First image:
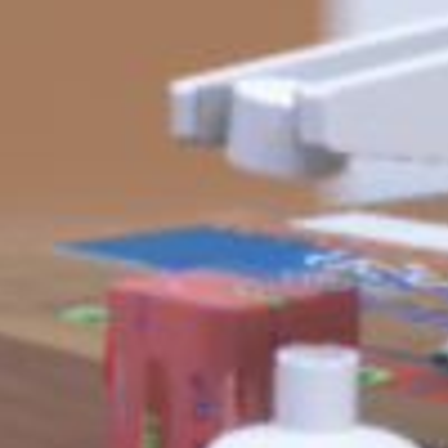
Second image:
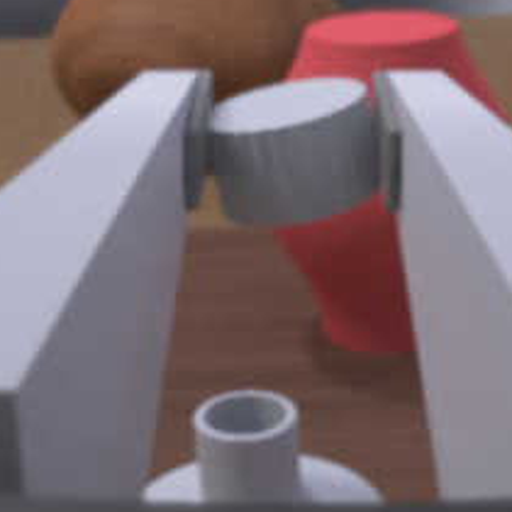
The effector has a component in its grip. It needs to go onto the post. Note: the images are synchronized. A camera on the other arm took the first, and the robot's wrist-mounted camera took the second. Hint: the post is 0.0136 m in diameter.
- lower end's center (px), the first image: (286, 162)
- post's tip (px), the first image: (317, 354)
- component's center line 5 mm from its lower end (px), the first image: (290, 133)
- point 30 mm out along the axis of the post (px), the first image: (321, 176)
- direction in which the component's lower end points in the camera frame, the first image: [-0.12, 0.93, 0.34]
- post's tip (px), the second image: (245, 414)
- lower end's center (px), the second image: (303, 194)
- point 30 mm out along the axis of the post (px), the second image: (229, 204)
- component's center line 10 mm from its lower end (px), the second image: (286, 118)
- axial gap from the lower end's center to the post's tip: 31.2 mm
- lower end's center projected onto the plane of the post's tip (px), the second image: (315, 416)
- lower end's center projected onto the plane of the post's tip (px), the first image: (283, 345)

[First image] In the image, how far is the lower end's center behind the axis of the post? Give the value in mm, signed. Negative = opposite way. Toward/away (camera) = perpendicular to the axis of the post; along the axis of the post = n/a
7.2

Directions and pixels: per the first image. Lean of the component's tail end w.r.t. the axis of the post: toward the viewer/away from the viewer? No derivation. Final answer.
toward

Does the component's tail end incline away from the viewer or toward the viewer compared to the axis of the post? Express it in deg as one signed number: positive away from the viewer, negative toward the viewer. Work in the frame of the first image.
-6

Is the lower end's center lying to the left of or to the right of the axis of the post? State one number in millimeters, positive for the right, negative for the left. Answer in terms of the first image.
-5.8

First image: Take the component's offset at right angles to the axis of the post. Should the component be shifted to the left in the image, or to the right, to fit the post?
It should be shifted to the right.

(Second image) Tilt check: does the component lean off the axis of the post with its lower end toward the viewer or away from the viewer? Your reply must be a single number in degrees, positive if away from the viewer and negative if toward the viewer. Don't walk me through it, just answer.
-1

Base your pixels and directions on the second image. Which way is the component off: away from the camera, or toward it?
toward
